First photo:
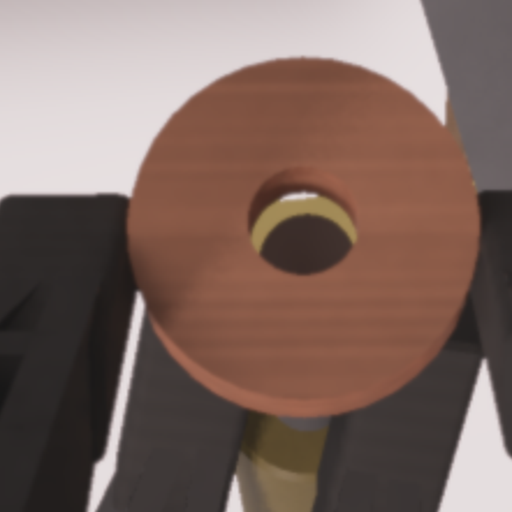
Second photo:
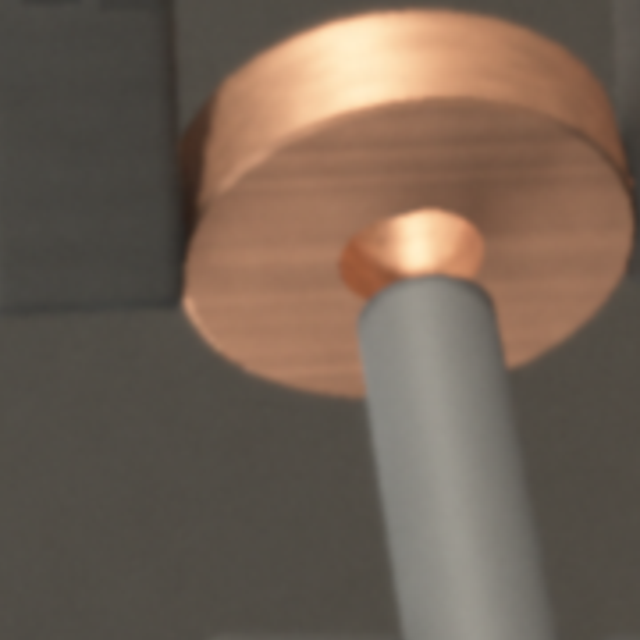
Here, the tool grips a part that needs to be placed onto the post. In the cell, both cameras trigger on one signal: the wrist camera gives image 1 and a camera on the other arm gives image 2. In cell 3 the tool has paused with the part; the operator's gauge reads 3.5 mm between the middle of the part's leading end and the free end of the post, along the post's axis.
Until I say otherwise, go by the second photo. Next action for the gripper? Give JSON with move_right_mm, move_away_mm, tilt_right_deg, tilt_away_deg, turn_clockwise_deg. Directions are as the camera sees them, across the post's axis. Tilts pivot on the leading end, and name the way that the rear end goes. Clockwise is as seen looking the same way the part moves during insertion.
{"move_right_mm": 0.2, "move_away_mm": 0.0, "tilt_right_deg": 0, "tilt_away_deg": 0, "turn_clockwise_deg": 0}
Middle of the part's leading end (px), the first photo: (304, 245)
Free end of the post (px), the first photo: (307, 261)
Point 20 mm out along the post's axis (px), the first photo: (307, 161)
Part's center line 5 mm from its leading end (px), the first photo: (303, 222)
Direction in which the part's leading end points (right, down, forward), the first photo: [0.01, 0.46, 0.89]
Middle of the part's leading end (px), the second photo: (411, 259)
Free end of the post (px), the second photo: (426, 318)
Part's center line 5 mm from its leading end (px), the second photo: (396, 178)
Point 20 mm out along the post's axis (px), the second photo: (371, 4)
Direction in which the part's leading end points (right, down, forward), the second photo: [0.16, 0.75, -0.65]
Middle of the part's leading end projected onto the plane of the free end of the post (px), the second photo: (421, 318)
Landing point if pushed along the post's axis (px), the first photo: (304, 261)
